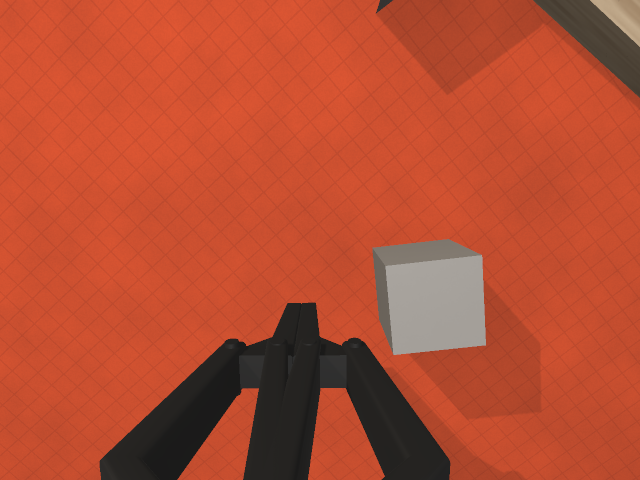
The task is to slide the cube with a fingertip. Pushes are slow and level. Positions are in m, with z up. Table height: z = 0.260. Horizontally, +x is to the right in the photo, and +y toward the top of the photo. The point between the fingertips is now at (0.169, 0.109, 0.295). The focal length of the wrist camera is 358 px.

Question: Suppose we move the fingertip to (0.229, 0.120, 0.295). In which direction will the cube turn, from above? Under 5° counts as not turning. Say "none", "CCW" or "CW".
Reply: CW

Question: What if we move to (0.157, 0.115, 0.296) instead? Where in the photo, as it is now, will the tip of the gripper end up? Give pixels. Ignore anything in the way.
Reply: (274, 303)

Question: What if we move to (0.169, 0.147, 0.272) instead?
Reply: (303, 225)

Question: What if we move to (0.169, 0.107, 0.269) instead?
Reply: (304, 300)

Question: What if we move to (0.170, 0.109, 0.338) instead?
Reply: (295, 362)

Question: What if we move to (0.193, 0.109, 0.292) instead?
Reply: (353, 312)
